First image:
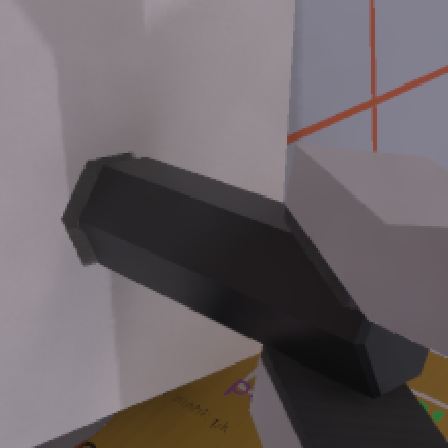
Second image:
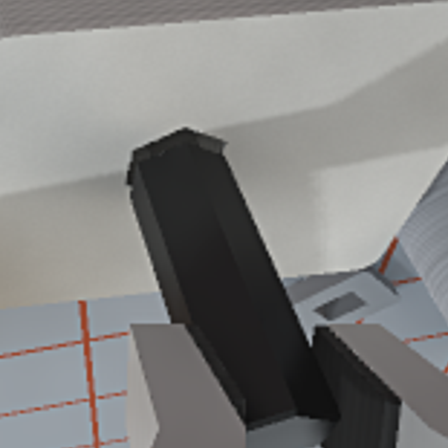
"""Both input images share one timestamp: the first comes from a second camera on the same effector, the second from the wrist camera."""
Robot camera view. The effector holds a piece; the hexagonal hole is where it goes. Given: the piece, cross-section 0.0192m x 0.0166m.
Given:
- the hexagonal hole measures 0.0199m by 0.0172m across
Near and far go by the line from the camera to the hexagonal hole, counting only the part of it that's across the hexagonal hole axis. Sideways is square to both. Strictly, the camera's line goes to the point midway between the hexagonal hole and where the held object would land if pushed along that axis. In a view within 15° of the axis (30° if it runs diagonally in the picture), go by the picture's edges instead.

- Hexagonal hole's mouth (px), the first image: (108, 208)
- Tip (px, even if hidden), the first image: (119, 208)
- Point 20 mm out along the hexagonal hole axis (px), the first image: (200, 246)
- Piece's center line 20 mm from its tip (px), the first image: (212, 246)
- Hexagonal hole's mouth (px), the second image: (174, 164)
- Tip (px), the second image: (175, 173)
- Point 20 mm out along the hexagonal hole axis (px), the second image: (209, 252)
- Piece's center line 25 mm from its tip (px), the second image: (219, 287)
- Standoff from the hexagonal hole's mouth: 1.1 mm
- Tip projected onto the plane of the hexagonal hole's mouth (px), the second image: (173, 169)
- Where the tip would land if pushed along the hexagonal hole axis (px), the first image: (114, 206)

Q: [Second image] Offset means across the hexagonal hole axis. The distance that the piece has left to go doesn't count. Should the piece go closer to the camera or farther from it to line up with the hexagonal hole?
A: Closer

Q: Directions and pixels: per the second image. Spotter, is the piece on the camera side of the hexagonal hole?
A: No
